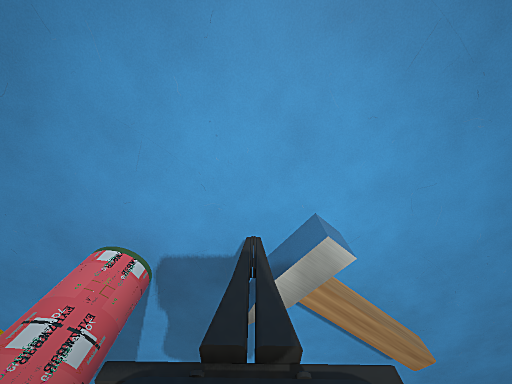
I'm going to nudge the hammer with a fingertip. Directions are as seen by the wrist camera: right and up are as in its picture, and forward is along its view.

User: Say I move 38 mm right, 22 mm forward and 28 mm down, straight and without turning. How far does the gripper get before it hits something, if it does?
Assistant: About 15 mm
